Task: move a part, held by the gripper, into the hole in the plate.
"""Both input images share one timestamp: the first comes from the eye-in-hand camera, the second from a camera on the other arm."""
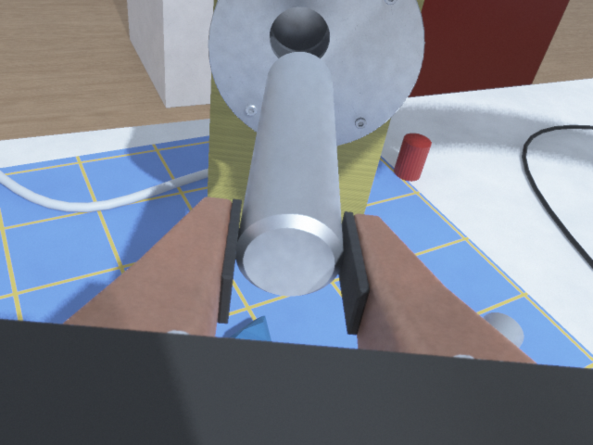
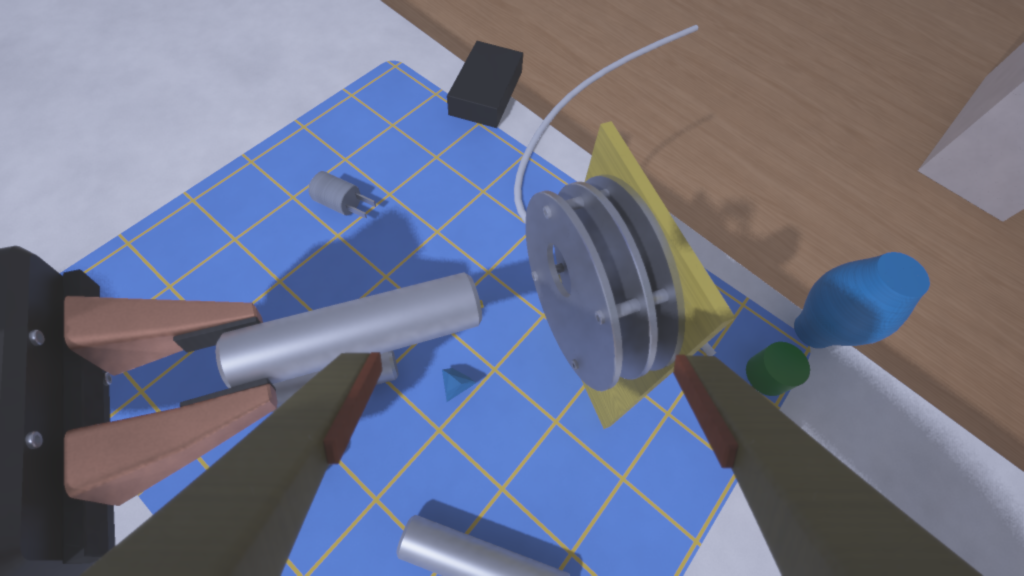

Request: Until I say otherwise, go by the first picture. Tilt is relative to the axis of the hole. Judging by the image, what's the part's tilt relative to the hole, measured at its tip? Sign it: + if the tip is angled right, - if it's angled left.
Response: 2°

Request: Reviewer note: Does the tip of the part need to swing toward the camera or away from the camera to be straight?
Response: The tip needs to swing 3° toward the camera.

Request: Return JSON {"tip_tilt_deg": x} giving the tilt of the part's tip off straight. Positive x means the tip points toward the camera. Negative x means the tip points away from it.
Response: {"tip_tilt_deg": -3}

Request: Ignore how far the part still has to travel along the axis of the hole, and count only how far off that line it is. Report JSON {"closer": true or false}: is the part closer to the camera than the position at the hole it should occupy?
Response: {"closer": false}

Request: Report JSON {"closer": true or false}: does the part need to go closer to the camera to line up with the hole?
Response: {"closer": true}
